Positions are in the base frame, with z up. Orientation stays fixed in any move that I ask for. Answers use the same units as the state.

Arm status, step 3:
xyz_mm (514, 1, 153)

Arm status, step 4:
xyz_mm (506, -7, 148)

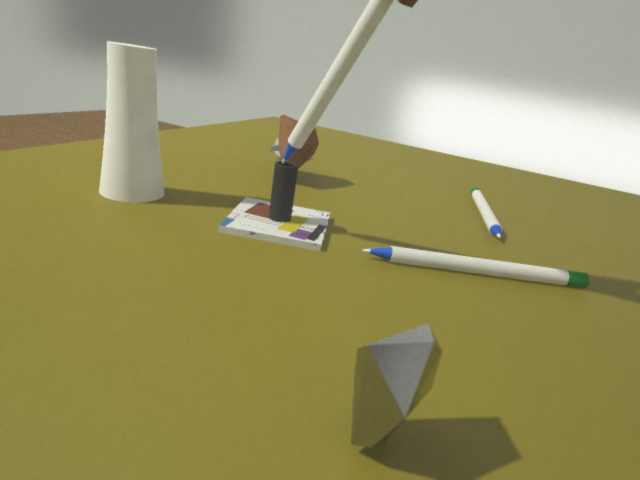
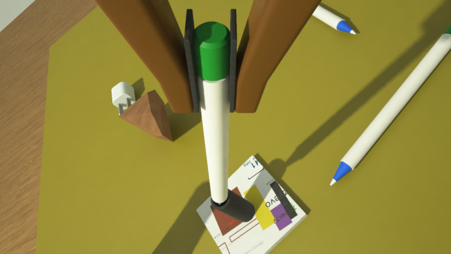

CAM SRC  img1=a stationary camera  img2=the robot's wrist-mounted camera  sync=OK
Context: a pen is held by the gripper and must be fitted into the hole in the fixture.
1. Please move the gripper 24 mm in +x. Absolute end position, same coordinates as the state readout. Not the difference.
(530, -7, 148)

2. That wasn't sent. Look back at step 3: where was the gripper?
(514, 1, 153)
